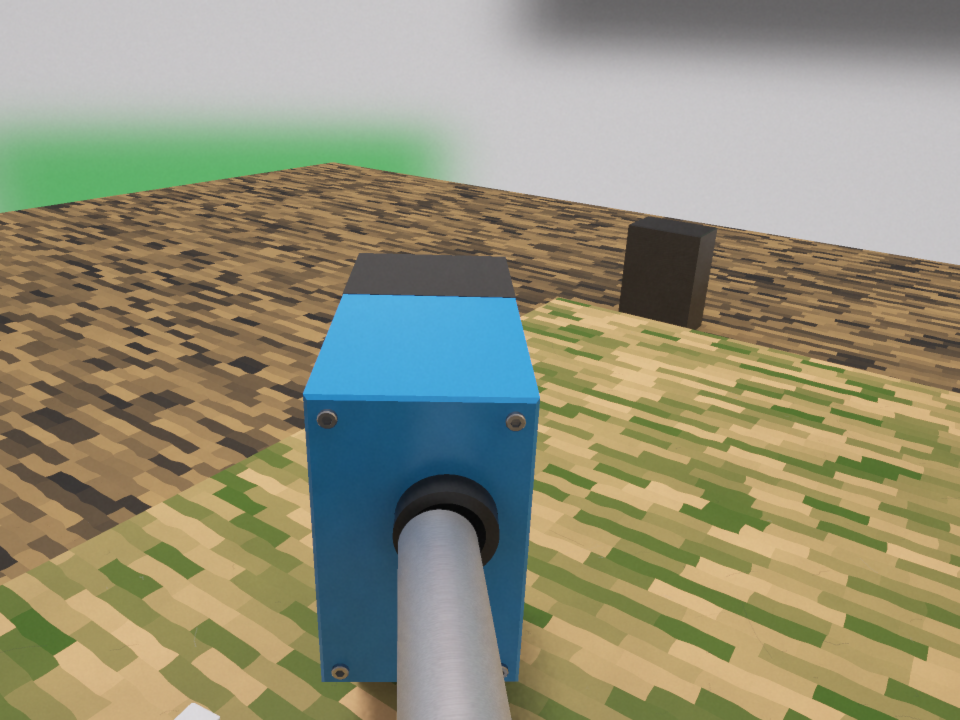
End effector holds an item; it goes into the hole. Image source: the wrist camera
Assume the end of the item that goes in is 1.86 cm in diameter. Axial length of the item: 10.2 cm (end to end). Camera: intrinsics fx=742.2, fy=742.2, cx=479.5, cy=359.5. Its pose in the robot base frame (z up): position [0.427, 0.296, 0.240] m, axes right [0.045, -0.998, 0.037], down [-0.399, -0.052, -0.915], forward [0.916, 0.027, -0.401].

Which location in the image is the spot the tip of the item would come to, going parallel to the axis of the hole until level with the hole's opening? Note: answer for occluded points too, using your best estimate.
(438, 537)
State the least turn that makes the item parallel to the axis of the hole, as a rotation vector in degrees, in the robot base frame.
[1, -7, -3]
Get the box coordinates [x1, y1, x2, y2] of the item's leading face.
[398, 509, 477, 580]
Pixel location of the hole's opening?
(446, 536)
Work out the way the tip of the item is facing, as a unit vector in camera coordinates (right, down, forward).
[-0.10, -0.29, 0.95]
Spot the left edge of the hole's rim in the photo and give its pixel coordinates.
(406, 536)
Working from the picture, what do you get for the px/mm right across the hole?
4.2
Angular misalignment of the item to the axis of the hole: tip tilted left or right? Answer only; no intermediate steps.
left
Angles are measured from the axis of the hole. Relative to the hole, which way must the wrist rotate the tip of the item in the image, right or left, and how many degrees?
Right, 3 degrees
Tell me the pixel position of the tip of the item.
(438, 545)
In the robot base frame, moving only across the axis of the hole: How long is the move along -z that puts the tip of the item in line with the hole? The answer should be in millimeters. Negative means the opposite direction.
-0.1
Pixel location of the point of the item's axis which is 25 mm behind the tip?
(444, 611)
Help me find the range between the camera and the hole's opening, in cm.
18.1 cm
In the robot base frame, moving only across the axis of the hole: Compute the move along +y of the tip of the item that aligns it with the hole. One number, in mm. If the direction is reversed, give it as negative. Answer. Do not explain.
-1.9
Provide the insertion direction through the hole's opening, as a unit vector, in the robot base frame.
[1.00, 0.08, 0.00]
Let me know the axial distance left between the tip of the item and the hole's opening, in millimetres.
3.2
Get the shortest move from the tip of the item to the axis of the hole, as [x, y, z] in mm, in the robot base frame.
[0.2, -1.9, 0.1]
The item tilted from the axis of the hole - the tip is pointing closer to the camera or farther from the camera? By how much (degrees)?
7° farther
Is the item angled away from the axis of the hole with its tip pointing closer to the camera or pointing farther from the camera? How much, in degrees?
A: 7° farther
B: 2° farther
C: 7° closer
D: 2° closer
A
